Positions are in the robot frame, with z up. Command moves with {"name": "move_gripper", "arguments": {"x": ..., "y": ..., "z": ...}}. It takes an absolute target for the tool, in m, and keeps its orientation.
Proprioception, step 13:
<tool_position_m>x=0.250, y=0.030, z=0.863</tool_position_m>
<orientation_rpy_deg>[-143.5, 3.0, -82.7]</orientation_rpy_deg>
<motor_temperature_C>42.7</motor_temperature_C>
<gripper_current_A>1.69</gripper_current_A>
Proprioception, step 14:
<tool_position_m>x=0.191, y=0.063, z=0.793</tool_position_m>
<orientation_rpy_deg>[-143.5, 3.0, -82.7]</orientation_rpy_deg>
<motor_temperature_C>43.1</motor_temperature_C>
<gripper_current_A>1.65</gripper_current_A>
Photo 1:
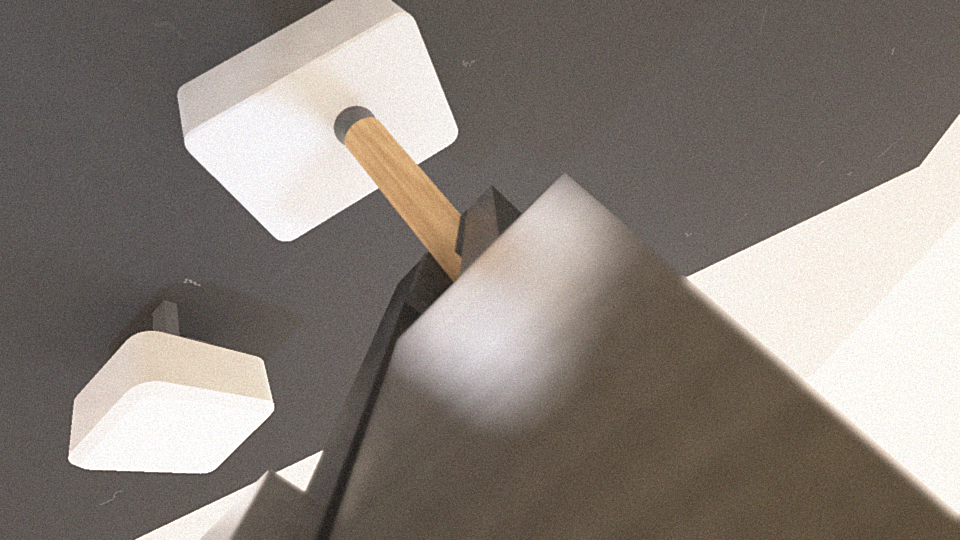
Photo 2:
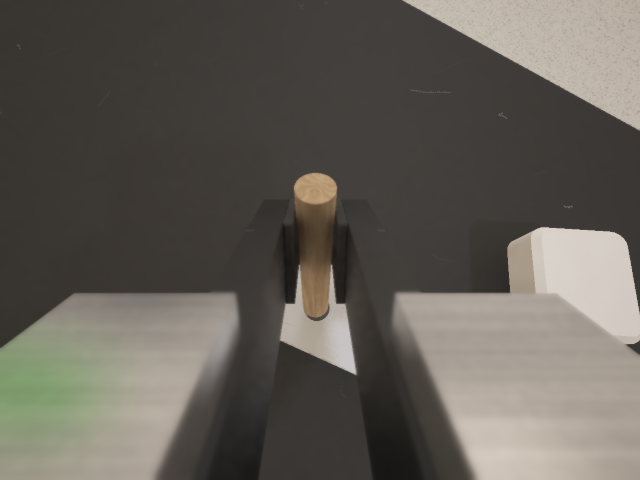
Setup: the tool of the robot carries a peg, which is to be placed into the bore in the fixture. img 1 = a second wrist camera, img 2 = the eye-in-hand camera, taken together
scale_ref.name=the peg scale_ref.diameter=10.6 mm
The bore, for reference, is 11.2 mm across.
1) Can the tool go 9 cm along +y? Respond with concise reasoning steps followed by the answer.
Now at x=0.191, y=0.063, z=0.793
Move by x=0.000, y=0.090, z=0.000
x: 0.191 + 0.000 = 0.191
y: 0.063 + 0.090 = 0.153
z: 0.793 + 0.000 = 0.793
So: {"name": "move_gripper", "arguments": {"x": 0.191, "y": 0.153, "z": 0.793}}
